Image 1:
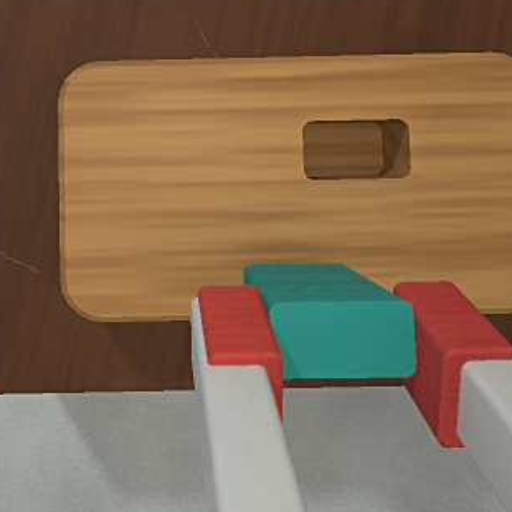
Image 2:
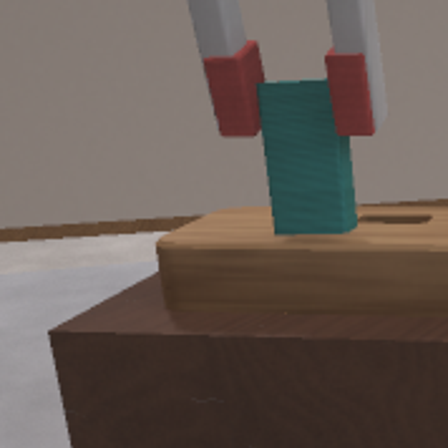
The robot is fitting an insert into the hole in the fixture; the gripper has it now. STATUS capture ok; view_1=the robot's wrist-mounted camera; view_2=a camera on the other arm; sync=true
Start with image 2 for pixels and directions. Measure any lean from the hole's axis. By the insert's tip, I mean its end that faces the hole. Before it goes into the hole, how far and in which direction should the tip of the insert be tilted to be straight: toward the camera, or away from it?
2° away from the camera

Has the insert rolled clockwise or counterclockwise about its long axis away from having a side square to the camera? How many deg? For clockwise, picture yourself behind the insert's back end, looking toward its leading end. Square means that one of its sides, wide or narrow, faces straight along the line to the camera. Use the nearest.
clockwise, 19°

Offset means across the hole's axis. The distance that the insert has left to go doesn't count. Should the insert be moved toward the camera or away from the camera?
away from the camera

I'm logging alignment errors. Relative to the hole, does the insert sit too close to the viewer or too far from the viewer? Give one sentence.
It sits too close to the viewer.

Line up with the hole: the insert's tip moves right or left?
right

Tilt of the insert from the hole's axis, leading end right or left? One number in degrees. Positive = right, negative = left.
1
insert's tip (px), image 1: [295, 291]
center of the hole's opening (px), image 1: [356, 149]
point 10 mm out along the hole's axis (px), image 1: [372, 149]
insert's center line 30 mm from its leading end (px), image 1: [330, 326]
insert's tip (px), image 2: [316, 230]
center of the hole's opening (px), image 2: [393, 219]
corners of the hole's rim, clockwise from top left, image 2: [351, 223], [362, 214], [434, 215], [425, 223]
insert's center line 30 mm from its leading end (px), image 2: [303, 112]
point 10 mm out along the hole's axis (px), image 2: [391, 184]
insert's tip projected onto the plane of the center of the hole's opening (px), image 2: [317, 239]
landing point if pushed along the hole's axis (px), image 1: [293, 288]

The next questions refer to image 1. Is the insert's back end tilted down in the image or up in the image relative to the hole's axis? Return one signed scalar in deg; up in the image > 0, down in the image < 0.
1

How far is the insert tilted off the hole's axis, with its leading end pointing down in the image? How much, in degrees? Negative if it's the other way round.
1
